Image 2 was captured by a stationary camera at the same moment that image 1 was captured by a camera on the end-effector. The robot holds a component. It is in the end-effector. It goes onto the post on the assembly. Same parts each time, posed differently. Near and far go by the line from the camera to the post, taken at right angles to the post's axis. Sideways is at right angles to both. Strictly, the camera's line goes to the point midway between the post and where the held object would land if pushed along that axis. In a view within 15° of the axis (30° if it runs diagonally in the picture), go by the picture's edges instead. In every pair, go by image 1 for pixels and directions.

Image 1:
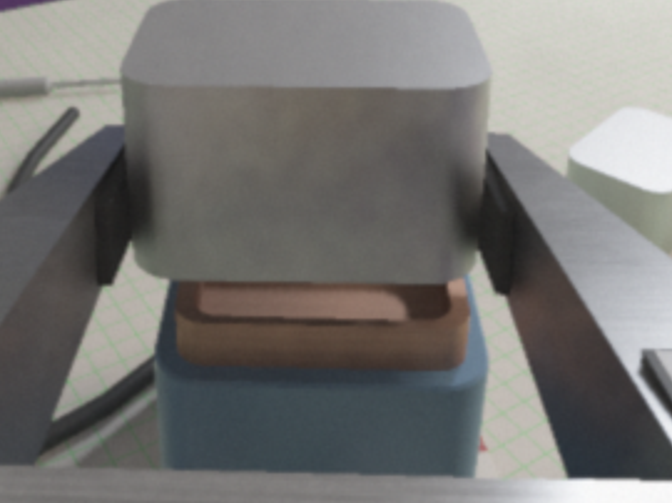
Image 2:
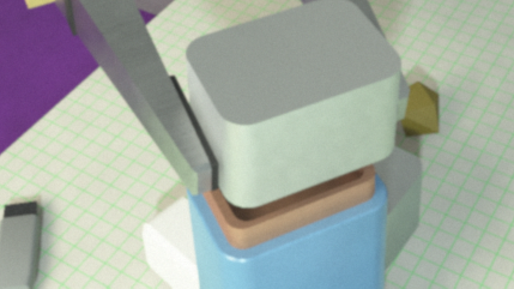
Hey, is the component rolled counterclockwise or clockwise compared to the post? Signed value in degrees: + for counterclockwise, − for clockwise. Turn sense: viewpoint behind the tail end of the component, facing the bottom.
0
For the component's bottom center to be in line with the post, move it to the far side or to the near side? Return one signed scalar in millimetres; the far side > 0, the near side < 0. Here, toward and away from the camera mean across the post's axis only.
0.7
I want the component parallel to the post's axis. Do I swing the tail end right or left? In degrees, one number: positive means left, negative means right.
-1
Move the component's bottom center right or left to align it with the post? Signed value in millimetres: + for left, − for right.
-3.2
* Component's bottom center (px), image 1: [304, 215]
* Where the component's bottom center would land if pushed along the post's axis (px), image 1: [303, 264]

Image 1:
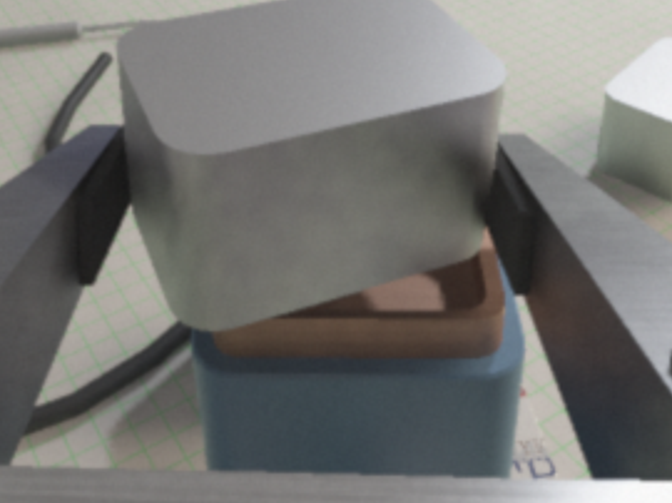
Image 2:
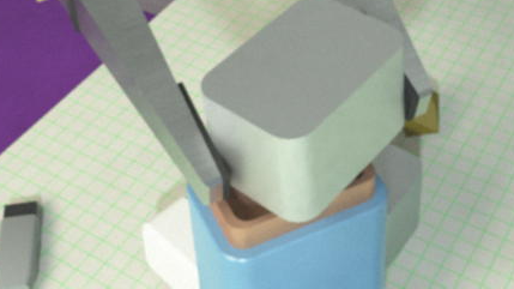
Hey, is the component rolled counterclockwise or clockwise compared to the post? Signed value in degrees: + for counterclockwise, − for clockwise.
24
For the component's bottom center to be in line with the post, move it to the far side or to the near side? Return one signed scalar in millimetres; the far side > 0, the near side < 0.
-0.5
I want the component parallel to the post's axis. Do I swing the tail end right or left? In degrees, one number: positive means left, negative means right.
3
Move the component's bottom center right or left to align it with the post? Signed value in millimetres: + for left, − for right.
-8.7
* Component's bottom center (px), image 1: [304, 218]
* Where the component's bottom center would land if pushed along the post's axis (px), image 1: [305, 248]

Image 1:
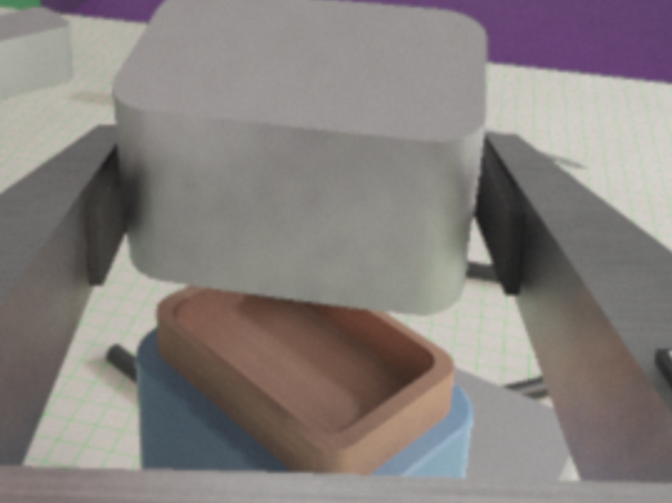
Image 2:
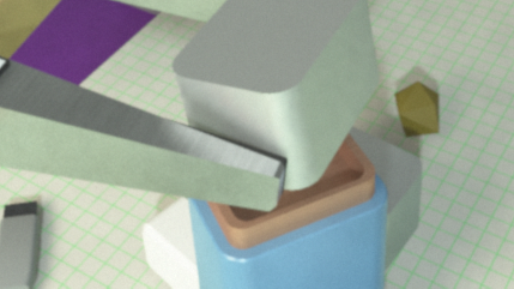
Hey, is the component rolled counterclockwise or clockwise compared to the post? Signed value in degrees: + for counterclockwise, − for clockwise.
37
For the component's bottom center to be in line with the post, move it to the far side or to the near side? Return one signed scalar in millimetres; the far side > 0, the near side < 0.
-2.7
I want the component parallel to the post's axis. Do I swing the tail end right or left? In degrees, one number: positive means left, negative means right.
-1
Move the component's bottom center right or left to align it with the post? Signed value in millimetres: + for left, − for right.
0.1
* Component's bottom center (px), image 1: [304, 218]
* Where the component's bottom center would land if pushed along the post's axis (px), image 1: [300, 324]

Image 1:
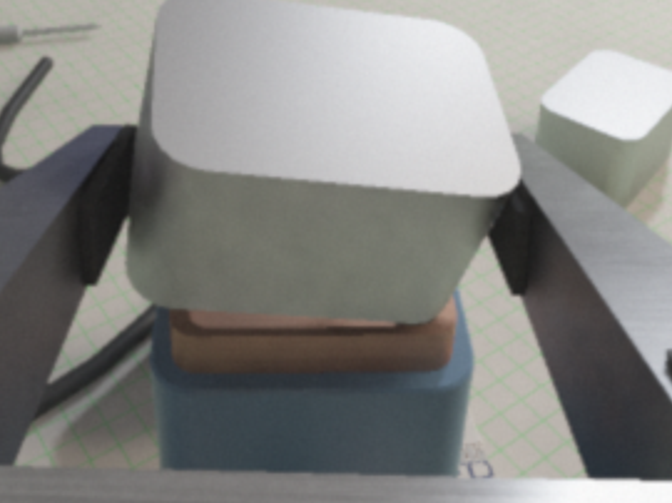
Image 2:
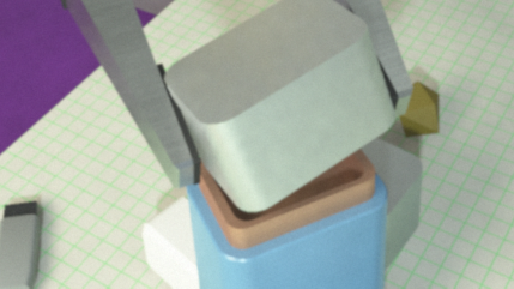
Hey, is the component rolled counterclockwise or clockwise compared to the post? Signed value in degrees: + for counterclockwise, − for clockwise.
5
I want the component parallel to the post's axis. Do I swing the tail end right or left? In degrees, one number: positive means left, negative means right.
13
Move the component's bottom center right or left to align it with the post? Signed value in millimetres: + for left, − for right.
-4.4
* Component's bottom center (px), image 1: [286, 220]
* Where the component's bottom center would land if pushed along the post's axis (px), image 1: [286, 265]

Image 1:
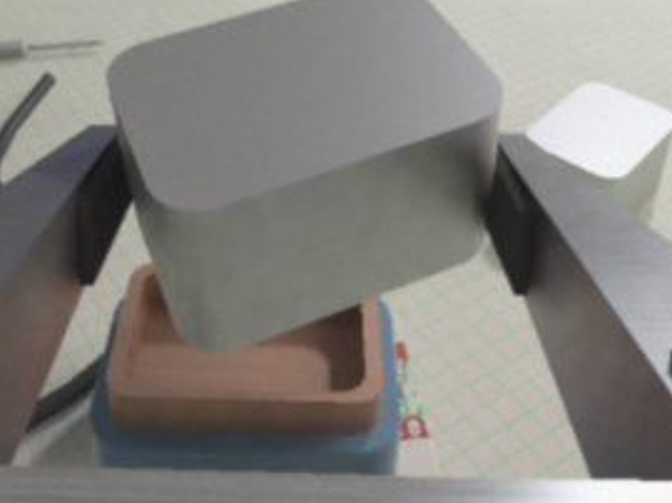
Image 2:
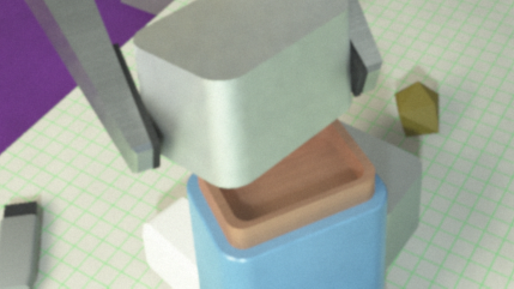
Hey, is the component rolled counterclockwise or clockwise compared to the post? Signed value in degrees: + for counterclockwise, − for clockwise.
23
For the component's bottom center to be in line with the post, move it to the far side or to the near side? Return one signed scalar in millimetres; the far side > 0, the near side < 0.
-0.7
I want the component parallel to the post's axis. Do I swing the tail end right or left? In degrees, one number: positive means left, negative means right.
-3
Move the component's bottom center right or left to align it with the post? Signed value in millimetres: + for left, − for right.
10.6
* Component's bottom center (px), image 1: [307, 220]
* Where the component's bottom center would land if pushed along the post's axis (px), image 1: [305, 323]

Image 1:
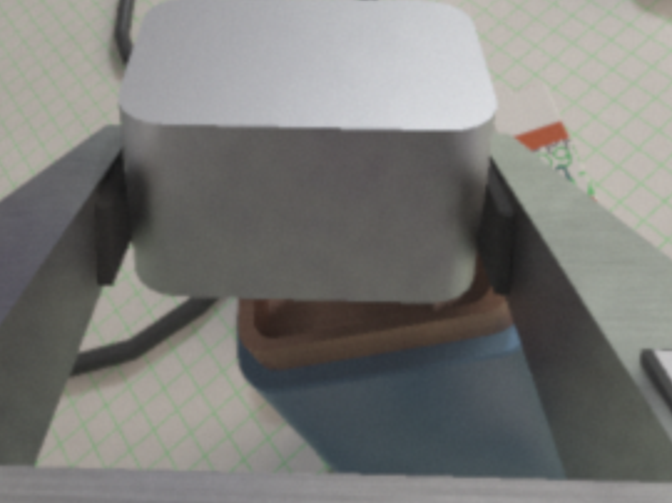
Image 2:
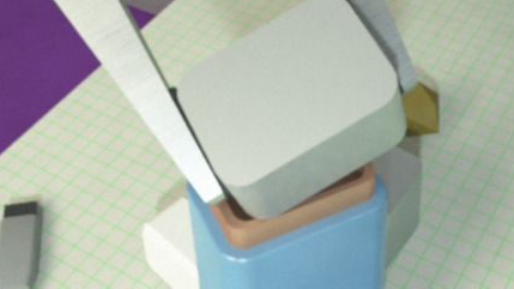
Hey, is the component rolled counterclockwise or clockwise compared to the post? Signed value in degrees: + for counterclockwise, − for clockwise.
0
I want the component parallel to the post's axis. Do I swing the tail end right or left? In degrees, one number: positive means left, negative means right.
25
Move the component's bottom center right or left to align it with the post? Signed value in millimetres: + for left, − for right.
-6.4
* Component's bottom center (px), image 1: [304, 218]
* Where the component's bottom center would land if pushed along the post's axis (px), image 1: [327, 254]
